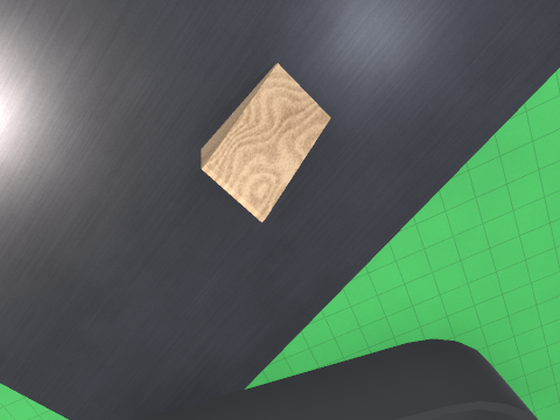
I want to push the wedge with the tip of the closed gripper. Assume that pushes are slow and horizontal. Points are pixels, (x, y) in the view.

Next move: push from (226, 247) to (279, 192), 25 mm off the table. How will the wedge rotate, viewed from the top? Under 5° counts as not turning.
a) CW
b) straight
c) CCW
c
